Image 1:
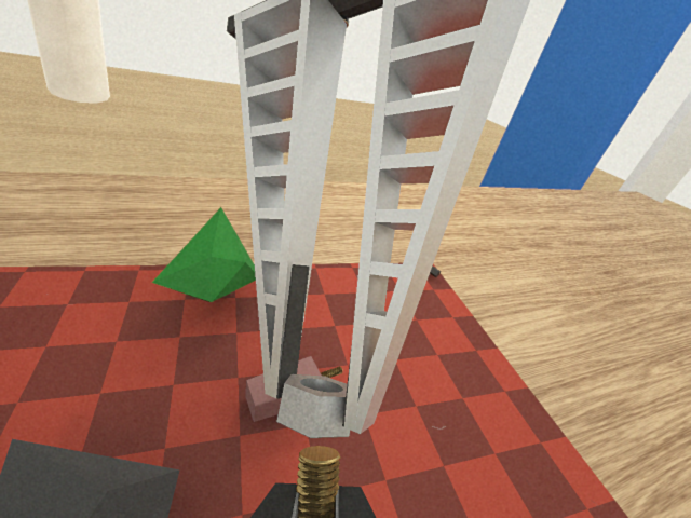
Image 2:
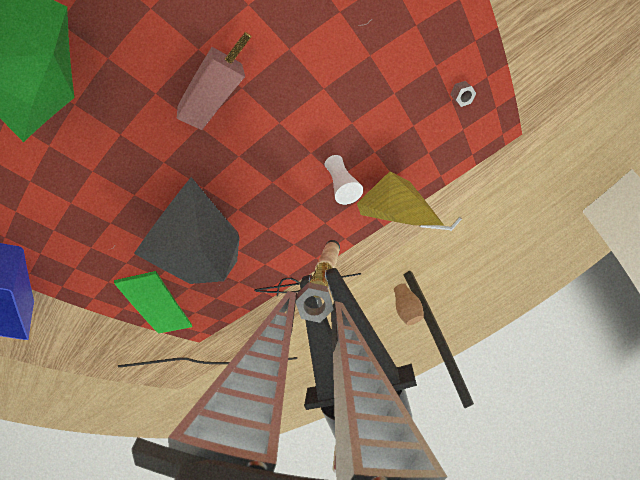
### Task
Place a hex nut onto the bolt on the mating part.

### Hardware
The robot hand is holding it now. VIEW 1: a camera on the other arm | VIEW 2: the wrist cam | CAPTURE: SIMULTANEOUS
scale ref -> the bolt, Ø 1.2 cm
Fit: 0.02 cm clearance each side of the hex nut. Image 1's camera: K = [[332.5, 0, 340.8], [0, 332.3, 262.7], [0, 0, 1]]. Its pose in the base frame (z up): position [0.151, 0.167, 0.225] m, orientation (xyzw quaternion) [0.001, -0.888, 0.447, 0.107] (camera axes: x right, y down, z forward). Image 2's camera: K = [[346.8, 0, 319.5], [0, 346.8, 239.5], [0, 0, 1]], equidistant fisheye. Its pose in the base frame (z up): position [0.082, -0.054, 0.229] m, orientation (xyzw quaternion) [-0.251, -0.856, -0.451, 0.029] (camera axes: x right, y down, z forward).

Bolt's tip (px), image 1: [319, 453]
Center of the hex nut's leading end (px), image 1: [314, 422]
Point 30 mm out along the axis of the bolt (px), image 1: [326, 343]
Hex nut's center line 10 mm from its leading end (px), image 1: [321, 385]
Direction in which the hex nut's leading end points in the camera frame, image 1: [-0.18, 0.98, -0.11]
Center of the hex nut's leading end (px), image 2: [314, 299]
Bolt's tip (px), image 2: [317, 288]
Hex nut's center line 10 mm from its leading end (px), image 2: [314, 305]
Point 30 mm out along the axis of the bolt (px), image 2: [310, 307]
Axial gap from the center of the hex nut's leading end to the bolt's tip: 8.8 mm
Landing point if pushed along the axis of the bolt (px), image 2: [316, 293]
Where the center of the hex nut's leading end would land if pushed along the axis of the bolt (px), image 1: [312, 456]

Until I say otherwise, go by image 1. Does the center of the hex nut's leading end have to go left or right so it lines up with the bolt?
Right

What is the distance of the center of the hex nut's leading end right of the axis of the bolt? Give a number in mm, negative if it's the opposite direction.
-1.9

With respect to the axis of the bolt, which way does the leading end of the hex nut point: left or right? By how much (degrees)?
Left, 7.5°

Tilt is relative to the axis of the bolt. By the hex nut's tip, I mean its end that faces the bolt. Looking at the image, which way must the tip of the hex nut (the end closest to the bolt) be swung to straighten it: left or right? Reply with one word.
right

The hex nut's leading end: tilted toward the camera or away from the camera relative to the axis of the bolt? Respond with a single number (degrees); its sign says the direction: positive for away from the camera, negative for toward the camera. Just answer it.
4.2

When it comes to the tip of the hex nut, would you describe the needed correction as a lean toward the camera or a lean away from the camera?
Toward

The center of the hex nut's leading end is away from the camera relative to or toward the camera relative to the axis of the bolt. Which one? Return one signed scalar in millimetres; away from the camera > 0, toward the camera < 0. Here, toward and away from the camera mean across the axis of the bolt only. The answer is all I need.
-2.8

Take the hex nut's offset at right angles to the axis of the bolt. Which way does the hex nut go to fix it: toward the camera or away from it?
Away from the camera, 2.8 mm.
